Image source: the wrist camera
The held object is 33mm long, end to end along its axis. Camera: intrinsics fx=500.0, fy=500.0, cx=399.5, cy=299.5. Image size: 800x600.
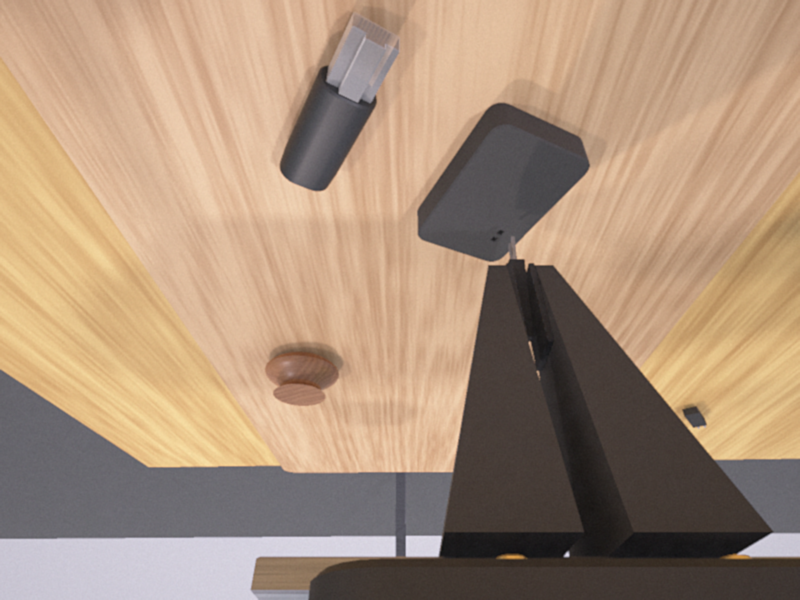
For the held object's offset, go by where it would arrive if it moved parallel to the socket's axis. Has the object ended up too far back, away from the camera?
No
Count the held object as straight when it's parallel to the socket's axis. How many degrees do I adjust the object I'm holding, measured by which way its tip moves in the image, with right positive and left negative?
-3°
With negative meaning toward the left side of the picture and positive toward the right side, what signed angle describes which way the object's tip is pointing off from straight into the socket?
+3°
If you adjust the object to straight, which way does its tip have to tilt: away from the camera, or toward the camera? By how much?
Away from the camera, 10 degrees
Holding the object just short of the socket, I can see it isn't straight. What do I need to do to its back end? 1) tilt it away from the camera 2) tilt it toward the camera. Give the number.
2
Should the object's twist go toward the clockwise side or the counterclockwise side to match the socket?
clockwise
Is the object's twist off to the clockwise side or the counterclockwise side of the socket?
counterclockwise
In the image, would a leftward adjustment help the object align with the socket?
Yes
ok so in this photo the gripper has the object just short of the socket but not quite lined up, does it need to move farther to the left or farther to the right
farther to the left
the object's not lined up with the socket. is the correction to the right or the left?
to the left
